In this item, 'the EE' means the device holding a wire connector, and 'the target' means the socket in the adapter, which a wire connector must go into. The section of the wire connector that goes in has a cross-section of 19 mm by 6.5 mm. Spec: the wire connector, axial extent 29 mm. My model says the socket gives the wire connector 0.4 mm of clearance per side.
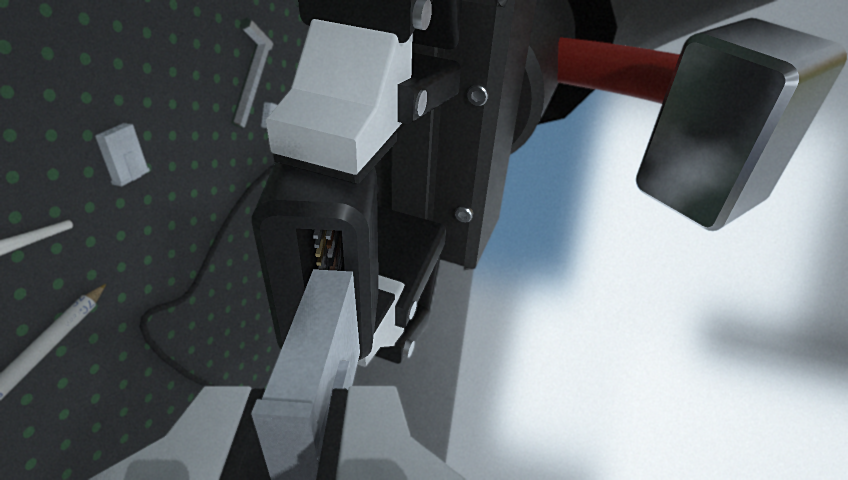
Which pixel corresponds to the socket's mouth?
[323, 274]
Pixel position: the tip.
[338, 312]
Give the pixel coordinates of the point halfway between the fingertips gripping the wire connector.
[306, 427]
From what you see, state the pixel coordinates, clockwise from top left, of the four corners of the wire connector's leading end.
[313, 268], [353, 270], [360, 351], [325, 349]
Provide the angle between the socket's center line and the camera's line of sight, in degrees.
45°
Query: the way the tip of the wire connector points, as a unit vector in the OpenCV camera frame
[0.08, -0.58, 0.81]
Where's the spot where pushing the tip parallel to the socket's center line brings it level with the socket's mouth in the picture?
[340, 302]
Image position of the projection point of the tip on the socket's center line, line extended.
[321, 284]
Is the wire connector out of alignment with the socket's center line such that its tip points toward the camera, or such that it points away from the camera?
away
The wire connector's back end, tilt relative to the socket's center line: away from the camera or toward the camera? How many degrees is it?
toward, 4°
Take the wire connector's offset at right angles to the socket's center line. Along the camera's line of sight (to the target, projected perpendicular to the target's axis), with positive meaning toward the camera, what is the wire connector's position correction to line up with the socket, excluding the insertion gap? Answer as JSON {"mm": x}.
{"mm": 6.0}
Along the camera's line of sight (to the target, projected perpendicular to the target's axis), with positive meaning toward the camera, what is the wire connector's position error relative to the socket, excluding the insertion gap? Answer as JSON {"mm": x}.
{"mm": -6.0}
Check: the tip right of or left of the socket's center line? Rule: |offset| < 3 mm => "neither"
right
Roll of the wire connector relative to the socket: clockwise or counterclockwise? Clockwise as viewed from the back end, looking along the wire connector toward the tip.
counterclockwise
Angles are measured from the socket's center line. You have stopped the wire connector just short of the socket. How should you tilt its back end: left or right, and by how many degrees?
Right, 5°
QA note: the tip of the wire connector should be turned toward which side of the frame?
Left
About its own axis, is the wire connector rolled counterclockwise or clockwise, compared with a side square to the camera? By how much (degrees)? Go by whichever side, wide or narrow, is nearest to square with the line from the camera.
counterclockwise, 17°
